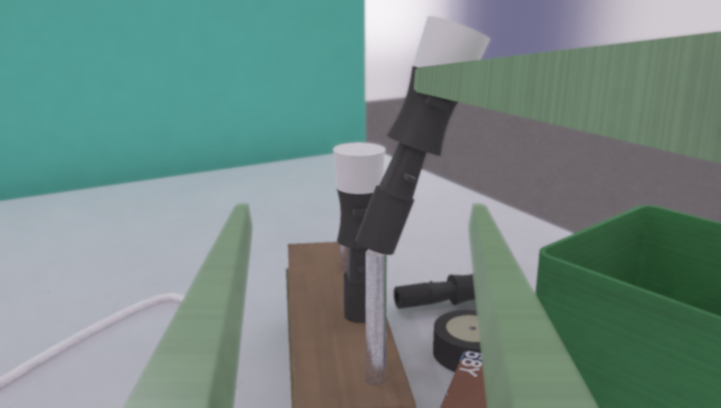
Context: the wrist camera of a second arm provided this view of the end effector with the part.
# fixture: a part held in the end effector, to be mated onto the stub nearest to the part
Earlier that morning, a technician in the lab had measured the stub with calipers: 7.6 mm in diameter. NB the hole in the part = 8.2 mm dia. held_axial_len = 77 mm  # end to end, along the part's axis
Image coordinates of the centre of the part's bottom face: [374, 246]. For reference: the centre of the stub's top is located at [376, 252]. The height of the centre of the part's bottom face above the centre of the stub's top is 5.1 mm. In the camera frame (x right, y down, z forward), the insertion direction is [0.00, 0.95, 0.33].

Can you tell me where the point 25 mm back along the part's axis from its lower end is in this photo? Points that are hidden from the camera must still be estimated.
[400, 178]
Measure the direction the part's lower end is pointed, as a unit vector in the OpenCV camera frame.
[-0.35, 0.92, 0.18]
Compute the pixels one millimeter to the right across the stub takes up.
2.8
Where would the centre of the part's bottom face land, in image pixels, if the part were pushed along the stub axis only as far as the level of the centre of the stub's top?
[374, 260]
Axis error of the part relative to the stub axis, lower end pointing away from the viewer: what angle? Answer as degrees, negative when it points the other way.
-9
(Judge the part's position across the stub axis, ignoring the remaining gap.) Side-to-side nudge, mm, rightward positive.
0.8 mm
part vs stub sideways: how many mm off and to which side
0.8 mm, left
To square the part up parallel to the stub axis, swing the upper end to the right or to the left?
Left
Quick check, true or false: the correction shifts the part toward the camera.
False
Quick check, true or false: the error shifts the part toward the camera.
True
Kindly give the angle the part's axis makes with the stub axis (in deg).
22
